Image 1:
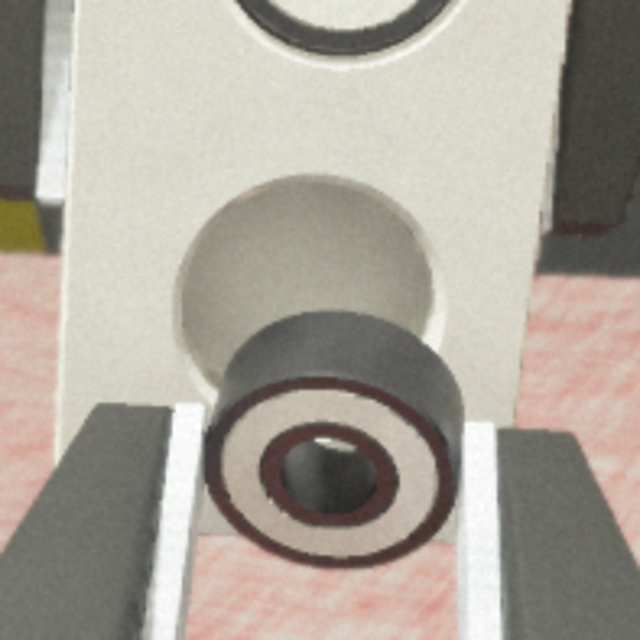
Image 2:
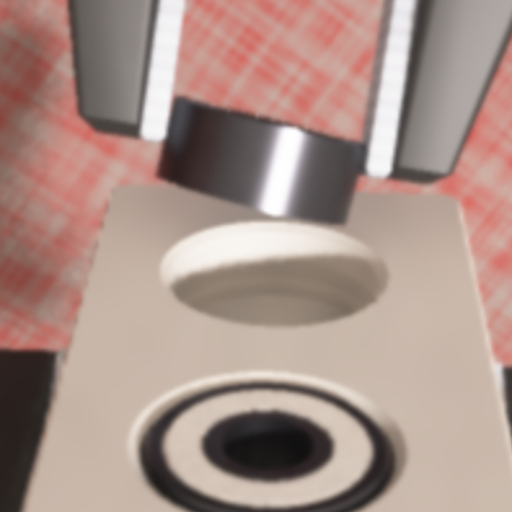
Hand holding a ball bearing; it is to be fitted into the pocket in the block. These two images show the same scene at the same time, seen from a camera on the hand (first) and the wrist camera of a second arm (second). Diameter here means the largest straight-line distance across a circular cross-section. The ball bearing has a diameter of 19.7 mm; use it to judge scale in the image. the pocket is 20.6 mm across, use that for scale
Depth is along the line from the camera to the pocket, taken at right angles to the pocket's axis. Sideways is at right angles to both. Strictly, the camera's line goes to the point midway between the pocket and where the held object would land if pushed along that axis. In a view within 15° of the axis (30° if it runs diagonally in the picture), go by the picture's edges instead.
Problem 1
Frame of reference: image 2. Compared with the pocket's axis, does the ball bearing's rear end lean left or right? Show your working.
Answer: Leading end at (251, 199)
10 mm back along its center line: (276, 99)
If it were straight, that would be at (253, 103)
The difference has a component of 22.5 px right
At about 10.33 px/mm, that's 22.5 / 10.33 = 2.2 mm
Its rear end leans asin(2.2 / 10) = 13° that way, so its leading end points left
Answer: right
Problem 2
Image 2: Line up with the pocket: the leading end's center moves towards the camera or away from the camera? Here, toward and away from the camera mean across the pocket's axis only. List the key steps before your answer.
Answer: Image 2: leading end at (251, 199), pocket at (274, 271)
Image 1: leading end at (341, 412), pocket at (310, 311)
Let g be the gap along the axis, d the offset away from image 2's camera, and s the offset to the right in image 2
s ≈ -2.5 mm
In image 2 it looks 7.0 mm out along the axis: 0.89 g + 0.45 d = 7.0
In image 1 it looks 8.3 mm out along the axis: 0.3 g + 0.85 d - 0.43 s = 8.3
Solving: g = 4.3 mm, d = 7.0 mm
Answer: towards
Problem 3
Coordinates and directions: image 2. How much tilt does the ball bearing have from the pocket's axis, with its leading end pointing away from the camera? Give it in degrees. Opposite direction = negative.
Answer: -20
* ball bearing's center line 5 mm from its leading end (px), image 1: (333, 452)
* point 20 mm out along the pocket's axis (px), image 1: (344, 389)
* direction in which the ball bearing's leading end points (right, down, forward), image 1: [0.12, -0.63, 0.77]
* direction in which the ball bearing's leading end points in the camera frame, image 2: [-0.24, 0.94, 0.22]
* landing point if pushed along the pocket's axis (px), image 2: (250, 238)
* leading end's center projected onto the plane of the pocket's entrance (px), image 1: (334, 395)
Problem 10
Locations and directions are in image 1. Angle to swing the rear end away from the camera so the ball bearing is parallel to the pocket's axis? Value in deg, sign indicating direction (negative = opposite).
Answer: -13
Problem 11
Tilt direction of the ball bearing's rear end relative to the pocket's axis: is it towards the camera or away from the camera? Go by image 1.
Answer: away
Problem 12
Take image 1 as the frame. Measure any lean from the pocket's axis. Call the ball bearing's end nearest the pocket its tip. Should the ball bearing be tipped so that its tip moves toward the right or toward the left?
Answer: Its tip should move toward the left.
